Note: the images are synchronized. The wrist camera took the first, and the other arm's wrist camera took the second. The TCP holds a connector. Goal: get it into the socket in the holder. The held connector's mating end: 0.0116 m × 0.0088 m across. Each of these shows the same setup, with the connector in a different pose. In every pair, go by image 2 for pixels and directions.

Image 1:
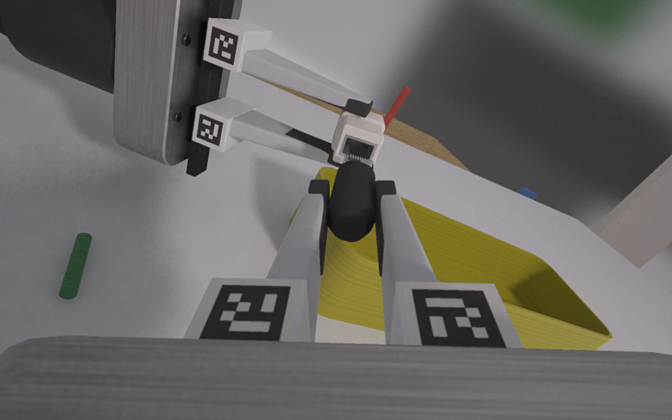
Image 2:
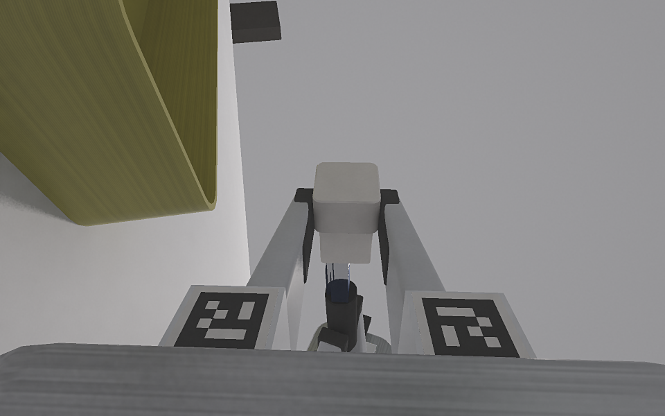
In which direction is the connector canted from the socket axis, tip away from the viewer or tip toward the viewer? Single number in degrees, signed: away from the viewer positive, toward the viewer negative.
3.6
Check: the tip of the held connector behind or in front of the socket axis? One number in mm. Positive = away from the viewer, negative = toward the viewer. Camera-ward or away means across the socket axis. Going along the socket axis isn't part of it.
0.3
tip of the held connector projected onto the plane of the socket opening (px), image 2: [340, 244]
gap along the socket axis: 11.5 mm

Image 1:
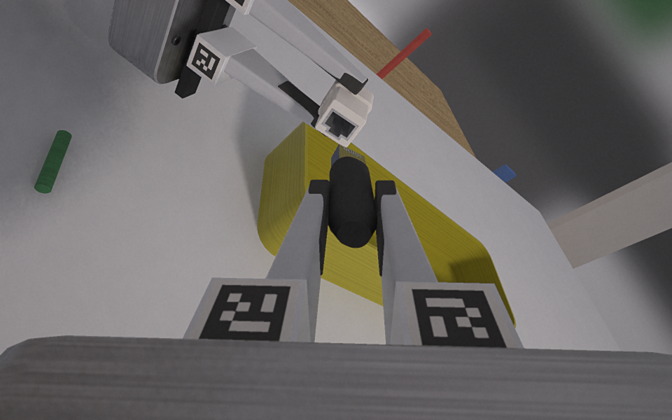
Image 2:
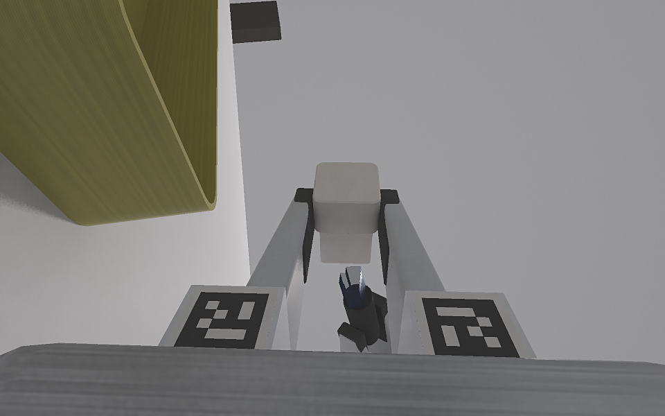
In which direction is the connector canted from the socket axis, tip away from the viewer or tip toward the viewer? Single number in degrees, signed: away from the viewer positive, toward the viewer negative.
-3.7
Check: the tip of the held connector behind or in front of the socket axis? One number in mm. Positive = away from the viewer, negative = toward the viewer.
6.1
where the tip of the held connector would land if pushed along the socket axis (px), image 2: [353, 233]
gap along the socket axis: 25.8 mm

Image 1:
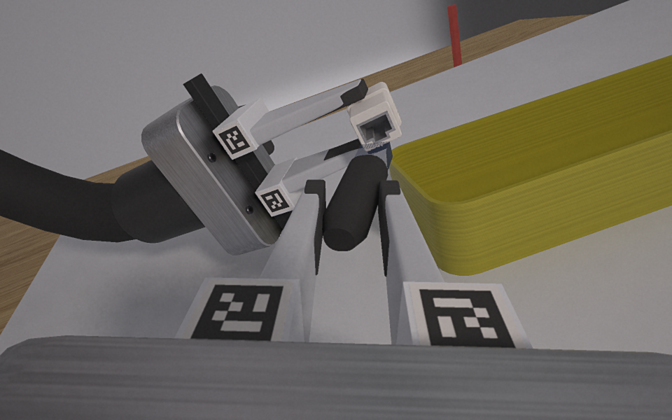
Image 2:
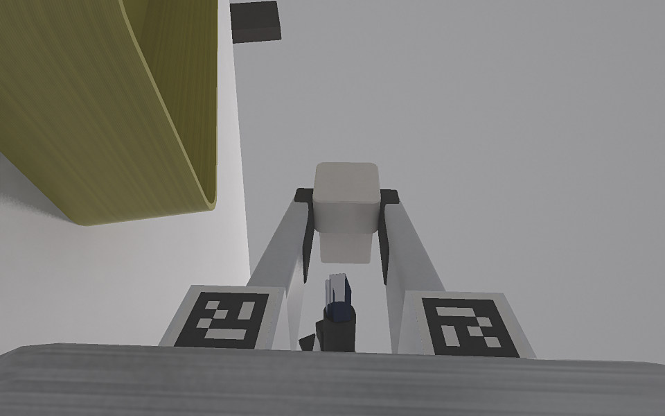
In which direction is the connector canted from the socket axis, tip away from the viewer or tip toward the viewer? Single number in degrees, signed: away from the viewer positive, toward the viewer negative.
15.9
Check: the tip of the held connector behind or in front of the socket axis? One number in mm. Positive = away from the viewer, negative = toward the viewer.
-1.4
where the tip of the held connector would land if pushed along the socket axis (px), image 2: [340, 248]
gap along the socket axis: 19.5 mm

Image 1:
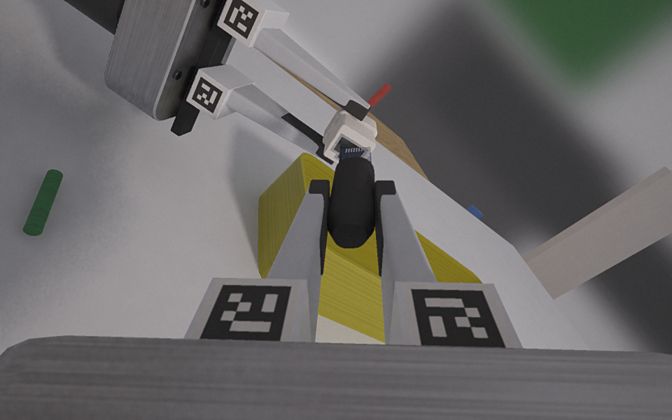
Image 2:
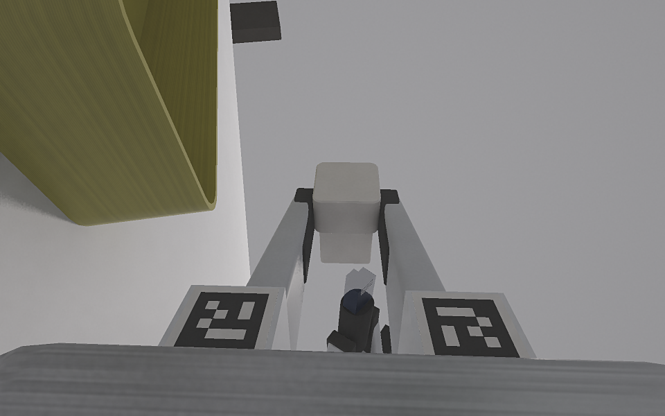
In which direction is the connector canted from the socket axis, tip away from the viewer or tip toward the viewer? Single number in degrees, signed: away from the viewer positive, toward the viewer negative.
0.8
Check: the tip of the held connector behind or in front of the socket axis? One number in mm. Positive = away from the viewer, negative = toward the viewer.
-0.2
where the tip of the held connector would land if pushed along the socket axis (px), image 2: [362, 246]
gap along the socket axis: 18.7 mm
